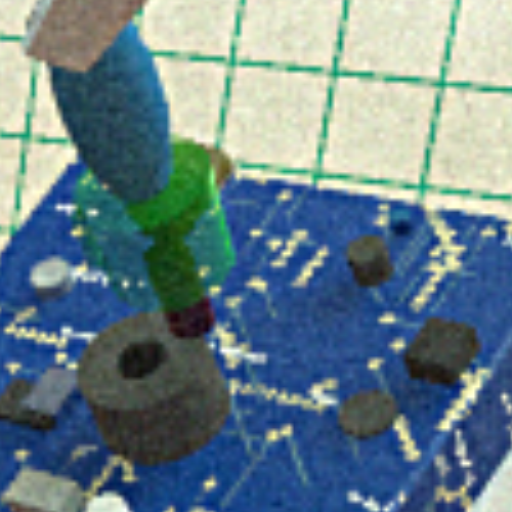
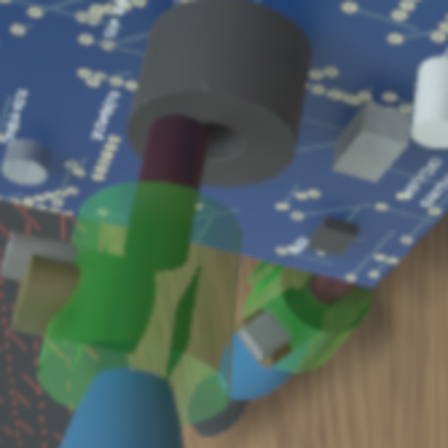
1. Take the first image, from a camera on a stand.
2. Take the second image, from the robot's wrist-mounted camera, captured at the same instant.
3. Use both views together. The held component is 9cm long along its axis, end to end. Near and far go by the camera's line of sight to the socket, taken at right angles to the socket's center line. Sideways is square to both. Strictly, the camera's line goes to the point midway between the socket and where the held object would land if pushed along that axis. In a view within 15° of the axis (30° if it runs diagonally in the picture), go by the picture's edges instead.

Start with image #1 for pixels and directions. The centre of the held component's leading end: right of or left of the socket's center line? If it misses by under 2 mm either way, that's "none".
right
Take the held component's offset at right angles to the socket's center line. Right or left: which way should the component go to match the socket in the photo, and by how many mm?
Left, 8.6 mm
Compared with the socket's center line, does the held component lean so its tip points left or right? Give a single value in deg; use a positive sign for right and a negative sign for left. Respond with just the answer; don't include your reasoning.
-2
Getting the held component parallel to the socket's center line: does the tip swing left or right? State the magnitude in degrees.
right, 2°
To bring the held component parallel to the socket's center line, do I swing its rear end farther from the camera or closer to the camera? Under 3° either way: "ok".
ok
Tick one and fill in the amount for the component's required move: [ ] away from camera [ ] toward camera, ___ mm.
Away from camera, 2.4 mm
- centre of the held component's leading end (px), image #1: [192, 323]
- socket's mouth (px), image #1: [140, 359]
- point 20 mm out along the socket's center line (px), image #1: [98, 266]
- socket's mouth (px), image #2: [211, 141]
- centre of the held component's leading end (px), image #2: [179, 132]
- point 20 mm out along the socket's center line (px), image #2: [182, 302]
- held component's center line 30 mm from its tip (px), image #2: [132, 394]
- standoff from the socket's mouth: 4.7 mm
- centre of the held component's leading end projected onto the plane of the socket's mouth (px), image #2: [187, 95]
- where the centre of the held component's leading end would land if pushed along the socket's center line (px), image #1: [201, 345]
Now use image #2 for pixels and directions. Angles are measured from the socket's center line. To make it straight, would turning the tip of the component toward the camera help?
Yes
